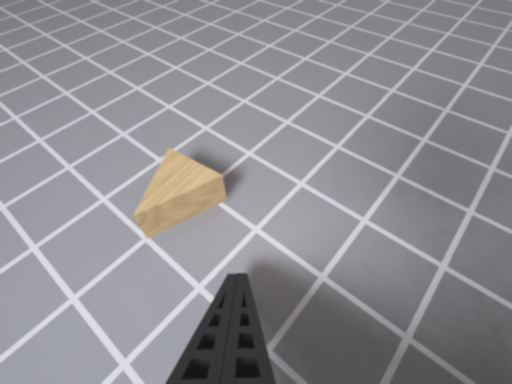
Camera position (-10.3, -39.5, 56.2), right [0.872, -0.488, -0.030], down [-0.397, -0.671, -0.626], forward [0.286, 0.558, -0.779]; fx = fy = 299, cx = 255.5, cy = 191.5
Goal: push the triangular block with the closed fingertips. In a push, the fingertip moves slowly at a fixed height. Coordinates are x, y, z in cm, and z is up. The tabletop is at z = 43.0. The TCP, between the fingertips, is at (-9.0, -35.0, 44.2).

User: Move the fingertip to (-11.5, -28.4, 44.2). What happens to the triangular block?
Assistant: It slides, and turns clockwise by about 40° (seen from above).

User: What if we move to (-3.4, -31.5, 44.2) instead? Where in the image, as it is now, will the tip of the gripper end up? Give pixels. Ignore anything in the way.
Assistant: (302, 180)

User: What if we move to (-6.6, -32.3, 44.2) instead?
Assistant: (257, 216)

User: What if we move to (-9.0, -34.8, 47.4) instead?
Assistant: (228, 247)

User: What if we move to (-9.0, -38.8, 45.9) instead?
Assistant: (291, 374)

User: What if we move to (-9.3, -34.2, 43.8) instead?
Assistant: (225, 280)
